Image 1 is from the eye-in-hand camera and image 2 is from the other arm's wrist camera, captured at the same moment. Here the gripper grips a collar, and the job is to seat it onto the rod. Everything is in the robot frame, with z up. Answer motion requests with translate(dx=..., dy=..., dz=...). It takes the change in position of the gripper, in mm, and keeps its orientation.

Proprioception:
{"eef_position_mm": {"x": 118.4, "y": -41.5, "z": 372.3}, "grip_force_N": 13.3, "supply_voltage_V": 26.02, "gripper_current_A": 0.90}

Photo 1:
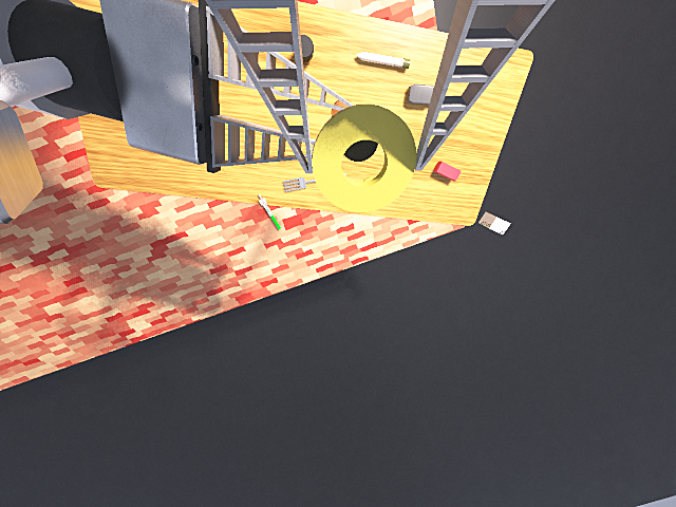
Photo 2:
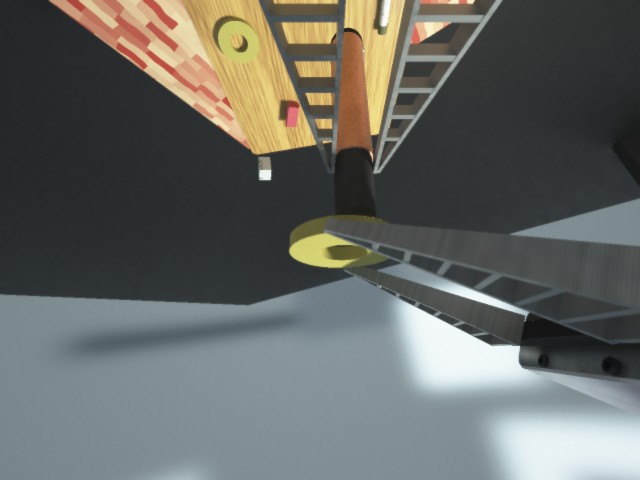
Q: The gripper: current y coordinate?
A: -41.5 mm
